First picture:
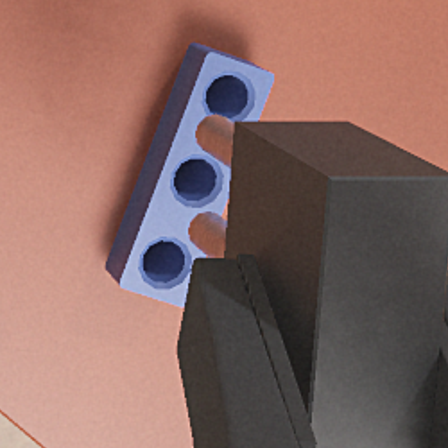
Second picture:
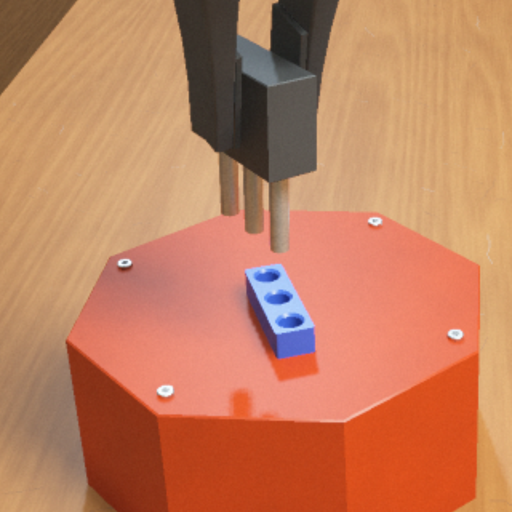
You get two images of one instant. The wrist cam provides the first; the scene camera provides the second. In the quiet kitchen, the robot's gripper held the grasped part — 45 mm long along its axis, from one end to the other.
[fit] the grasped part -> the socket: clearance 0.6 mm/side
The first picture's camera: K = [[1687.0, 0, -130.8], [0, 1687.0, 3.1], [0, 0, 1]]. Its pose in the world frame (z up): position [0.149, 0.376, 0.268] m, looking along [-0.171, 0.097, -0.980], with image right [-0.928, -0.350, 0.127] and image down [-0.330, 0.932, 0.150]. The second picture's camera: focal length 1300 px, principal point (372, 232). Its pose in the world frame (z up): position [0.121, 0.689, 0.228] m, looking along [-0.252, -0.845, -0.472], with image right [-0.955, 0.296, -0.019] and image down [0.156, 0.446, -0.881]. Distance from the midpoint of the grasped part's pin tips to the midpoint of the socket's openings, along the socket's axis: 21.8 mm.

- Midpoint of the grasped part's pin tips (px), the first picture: (206, 230)
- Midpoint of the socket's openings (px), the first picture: (196, 181)
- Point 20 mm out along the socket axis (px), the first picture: (248, 222)
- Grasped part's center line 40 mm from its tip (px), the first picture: (353, 346)
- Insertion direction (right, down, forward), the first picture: [-0.13, -0.15, 0.98]
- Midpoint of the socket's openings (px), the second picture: (278, 297)
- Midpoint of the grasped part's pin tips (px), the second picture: (254, 230)
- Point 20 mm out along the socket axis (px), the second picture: (274, 229)
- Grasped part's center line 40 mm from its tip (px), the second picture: (249, 78)
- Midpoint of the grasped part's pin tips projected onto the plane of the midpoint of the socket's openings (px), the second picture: (259, 305)
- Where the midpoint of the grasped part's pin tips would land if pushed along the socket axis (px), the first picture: (154, 184)

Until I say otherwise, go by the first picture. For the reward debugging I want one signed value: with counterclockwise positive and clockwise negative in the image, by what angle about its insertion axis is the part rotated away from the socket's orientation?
17°

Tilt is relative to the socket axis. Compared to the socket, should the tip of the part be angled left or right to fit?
Right.

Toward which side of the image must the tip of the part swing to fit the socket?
Right
